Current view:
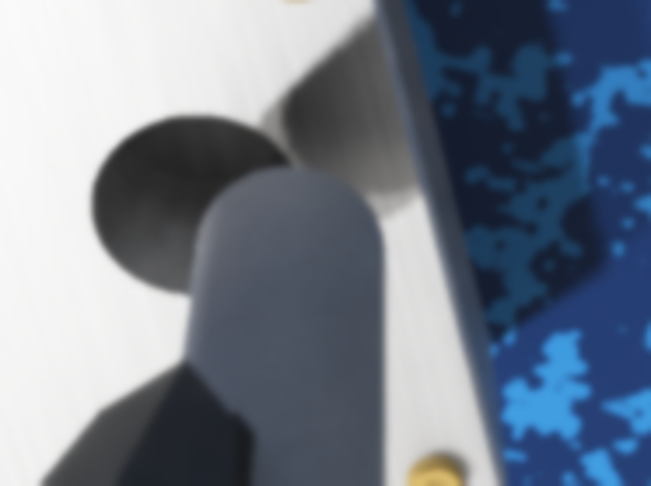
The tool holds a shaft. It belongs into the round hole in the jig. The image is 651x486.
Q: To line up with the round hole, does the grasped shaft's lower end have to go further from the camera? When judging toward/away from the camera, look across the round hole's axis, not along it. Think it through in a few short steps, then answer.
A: Tip at (291, 251), round hole at (196, 206)
Gap along the axis ≈ 8.4 mm
Pushed straight in, it lands at (291, 188)
Its miss has a component of 20.7 px nearer to the camera
Scale that way ≈ 10.99 px/mm
Offset = 20.7 / 10.99 = 1.9 mm
Final answer: Yes

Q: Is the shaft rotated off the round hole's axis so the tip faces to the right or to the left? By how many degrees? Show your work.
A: Tip at (291, 251)
20 mm back along its center line: (280, 415)
If it were straight, that would be at (291, 429)
The difference has a component of 11.6 px to the left
At about 15.14 px/mm, that's 11.6 / 15.14 = 0.8 mm
Its back end leans asin(0.8 / 20) = 2° that way, so its tip points to the right
Final answer: Right, 2°

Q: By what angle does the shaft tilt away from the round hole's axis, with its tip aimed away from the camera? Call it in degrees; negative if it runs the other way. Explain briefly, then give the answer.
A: Tip at (291, 251)
20 mm back along its center line: (280, 415)
If it were straight, that would be at (291, 429)
The difference has a component of 13.6 px nearer to the camera
At about 12.49 px/mm, that's 13.6 / 12.49 = 1.1 mm
Its back end leans asin(1.1 / 20) = 3° that way, so its tip points further from the camera
Final answer: +3

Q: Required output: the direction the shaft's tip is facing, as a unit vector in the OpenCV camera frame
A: [0.00, -0.28, 0.96]

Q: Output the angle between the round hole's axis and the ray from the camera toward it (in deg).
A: 34°
